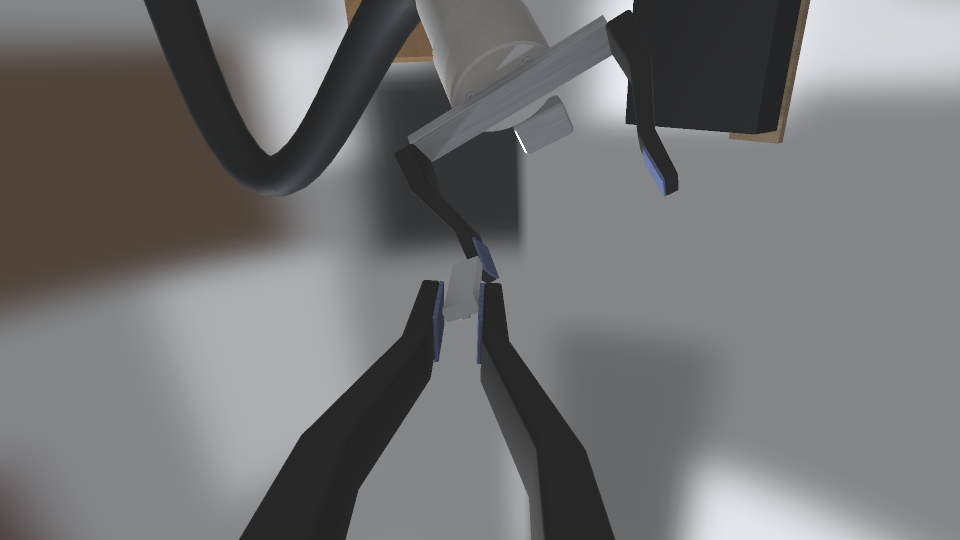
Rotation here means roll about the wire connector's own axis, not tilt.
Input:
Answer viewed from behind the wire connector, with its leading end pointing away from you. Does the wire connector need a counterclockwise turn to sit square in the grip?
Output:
no

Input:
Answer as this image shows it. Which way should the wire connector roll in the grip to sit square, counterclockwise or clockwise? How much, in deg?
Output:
clockwise, 25°

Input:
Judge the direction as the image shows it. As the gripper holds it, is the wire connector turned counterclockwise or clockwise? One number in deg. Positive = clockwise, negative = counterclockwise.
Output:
-25
